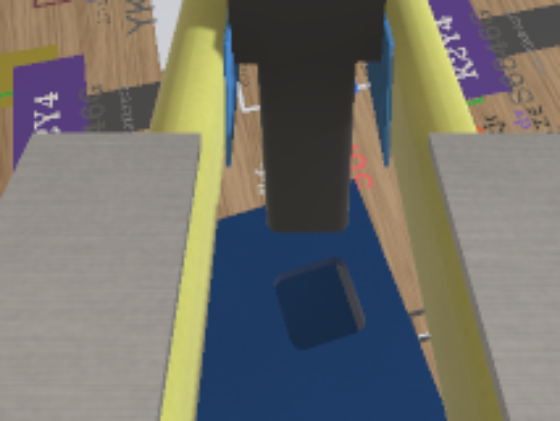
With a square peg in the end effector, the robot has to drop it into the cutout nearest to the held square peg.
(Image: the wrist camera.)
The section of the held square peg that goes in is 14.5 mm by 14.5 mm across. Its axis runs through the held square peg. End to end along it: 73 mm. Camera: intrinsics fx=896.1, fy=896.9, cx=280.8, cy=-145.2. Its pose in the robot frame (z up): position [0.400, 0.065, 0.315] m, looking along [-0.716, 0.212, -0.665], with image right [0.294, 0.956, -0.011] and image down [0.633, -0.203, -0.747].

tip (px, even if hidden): (307, 195)
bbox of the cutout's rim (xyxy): [271, 253, 369, 353]
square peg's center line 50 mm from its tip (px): (305, 13)
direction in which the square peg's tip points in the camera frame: [0.02, 0.77, 0.63]
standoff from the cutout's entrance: 28 mm
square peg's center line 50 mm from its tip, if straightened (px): (309, 24)
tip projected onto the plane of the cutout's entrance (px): (305, 263)

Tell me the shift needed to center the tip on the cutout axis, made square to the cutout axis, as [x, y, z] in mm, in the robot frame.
[7.8, 0.2, 0.0]

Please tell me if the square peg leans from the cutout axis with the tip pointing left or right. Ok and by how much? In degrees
right, 1 degree

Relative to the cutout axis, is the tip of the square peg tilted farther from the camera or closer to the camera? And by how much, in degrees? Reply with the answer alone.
closer, 2 degrees

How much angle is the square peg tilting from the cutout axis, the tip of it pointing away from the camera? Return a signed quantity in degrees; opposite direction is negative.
-2

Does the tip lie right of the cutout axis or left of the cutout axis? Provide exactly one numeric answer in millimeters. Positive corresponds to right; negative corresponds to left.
-3

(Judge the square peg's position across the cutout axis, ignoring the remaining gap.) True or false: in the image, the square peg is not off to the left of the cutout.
False

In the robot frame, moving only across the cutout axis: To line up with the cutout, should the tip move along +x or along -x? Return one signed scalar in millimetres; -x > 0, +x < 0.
-8

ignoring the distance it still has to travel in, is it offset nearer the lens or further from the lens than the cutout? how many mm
further from the lens, 7 mm

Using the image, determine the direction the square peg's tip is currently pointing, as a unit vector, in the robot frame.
[0.04, 0.00, -1.00]

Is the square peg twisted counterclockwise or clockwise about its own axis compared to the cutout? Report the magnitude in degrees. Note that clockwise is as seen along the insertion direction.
clockwise, 17 degrees

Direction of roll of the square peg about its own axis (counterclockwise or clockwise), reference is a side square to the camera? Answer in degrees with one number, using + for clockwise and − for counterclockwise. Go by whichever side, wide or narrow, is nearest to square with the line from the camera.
-1
